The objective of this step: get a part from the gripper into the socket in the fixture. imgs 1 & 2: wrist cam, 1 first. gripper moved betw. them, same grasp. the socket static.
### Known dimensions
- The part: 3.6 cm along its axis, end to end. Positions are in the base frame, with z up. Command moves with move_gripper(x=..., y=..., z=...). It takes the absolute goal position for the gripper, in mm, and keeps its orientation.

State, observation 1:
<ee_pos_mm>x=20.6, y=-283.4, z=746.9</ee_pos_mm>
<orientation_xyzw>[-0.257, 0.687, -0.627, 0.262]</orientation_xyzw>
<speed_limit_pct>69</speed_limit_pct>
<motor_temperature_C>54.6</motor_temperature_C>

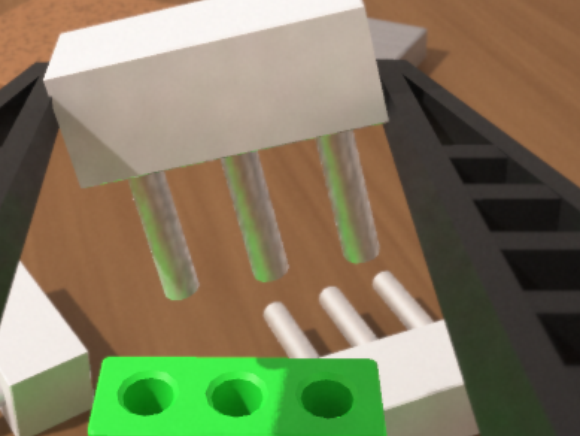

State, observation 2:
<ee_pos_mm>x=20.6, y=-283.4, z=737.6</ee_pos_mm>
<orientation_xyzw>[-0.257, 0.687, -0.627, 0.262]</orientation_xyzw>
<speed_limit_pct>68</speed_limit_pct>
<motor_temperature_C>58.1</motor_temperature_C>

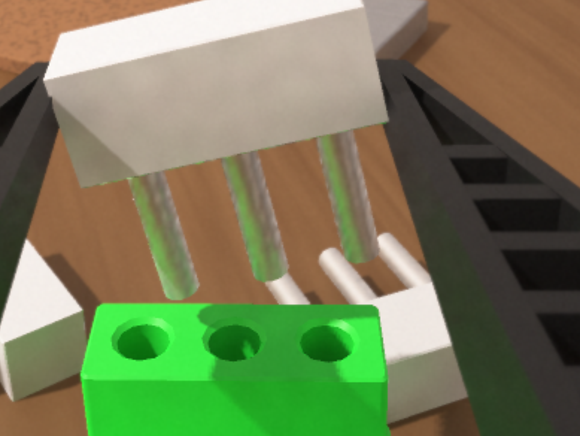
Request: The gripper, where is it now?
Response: x=20.6, y=-283.4, z=737.6
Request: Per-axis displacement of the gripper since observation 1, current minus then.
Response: x=0.0, y=0.0, z=-9.3
